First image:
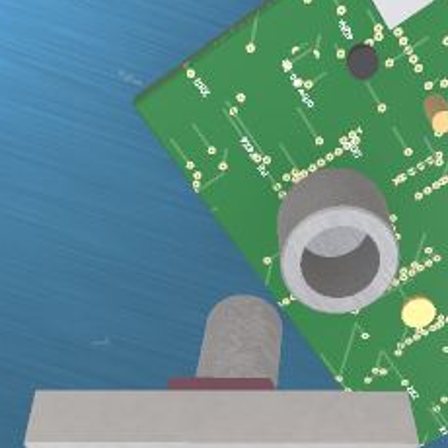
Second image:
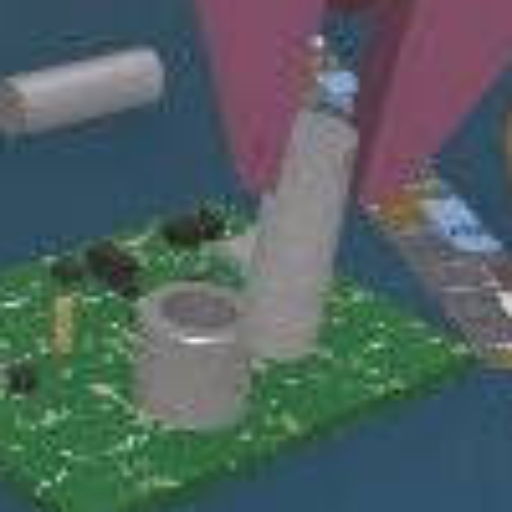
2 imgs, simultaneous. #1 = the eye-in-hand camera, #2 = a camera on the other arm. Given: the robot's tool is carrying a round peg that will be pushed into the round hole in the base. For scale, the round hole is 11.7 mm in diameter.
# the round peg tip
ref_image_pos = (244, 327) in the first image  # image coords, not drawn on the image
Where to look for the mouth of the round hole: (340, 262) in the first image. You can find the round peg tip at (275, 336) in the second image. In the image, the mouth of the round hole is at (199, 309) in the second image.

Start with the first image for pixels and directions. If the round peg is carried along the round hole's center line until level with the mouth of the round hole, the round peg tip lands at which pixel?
(244, 314)
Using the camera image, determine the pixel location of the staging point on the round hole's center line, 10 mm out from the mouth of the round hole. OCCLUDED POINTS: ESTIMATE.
(346, 294)
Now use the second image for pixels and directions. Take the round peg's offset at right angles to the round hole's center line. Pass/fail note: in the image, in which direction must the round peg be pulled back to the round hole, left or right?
Left
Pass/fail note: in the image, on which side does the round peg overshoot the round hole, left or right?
Right
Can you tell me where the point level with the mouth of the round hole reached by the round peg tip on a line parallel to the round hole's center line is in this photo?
(272, 361)
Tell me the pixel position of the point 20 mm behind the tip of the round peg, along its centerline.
(299, 218)
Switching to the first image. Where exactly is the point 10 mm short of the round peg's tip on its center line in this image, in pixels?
(238, 365)
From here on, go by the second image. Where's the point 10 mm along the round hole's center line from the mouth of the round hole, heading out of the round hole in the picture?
(206, 250)
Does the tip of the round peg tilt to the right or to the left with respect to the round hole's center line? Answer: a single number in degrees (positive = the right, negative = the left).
-4
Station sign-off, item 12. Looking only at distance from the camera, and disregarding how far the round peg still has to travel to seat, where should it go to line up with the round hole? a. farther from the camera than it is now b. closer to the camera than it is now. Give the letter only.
a
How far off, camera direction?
11.9 mm too close to the camera.
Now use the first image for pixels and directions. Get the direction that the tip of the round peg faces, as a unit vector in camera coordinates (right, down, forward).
[0.13, -0.62, 0.78]
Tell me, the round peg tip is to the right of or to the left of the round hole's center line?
Left
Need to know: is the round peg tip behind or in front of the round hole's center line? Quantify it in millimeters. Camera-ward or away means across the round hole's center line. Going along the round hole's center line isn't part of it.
Behind, 6.9 mm
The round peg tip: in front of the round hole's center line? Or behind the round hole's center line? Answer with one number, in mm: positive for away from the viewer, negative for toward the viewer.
+6.9
